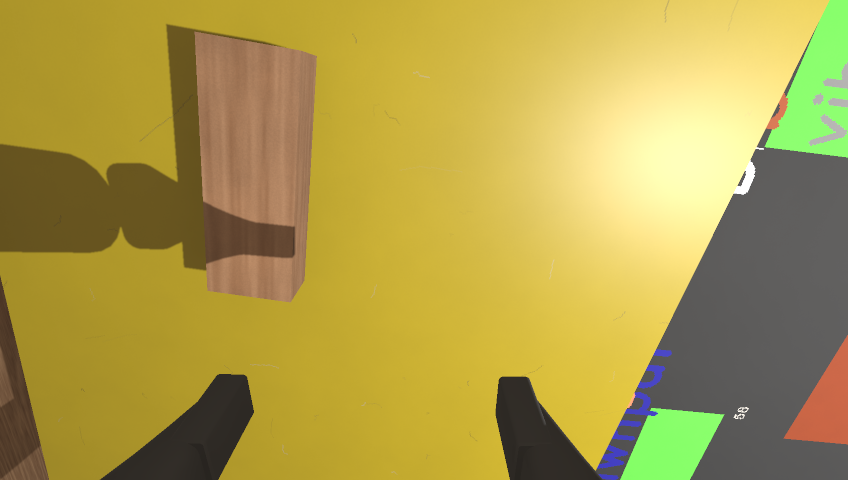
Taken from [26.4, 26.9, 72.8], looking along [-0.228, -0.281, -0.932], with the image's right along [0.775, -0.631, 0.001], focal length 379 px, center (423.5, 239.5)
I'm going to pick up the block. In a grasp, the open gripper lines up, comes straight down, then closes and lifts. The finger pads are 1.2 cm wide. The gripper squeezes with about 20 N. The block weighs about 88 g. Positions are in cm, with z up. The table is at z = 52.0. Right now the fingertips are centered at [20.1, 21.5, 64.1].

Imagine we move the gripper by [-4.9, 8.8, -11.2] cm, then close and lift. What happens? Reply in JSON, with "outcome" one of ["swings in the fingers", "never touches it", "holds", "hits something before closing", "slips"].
{"outcome": "hits something before closing"}

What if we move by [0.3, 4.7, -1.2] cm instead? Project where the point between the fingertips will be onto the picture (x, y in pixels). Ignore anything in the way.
[275, 256]

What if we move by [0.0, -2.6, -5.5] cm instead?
[428, 339]
